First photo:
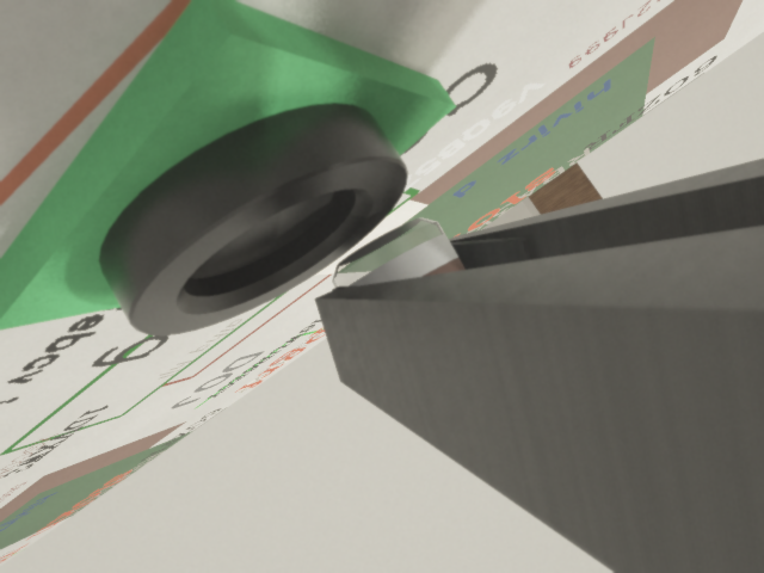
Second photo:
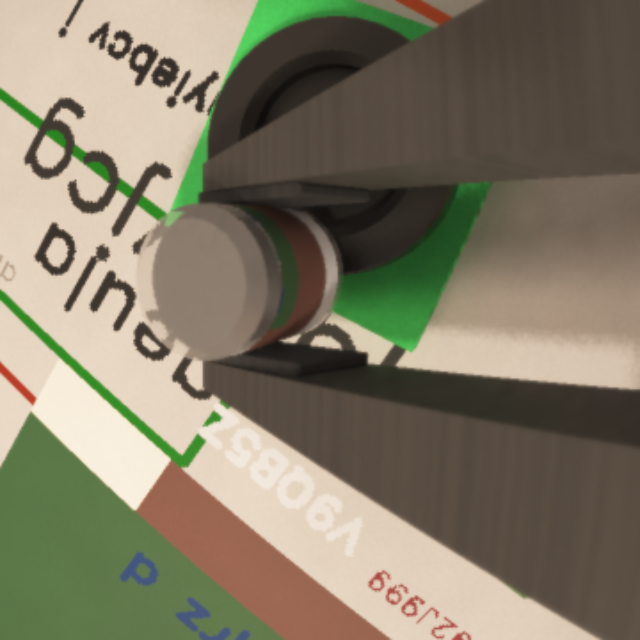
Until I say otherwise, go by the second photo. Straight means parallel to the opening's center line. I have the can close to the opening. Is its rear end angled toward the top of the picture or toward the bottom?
Bottom

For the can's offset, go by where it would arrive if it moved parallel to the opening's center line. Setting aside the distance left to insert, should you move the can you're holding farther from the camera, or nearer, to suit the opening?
Nearer

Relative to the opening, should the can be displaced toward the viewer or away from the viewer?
Toward the viewer

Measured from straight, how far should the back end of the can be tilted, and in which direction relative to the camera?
7°, toward the camera

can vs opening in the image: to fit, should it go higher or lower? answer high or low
high
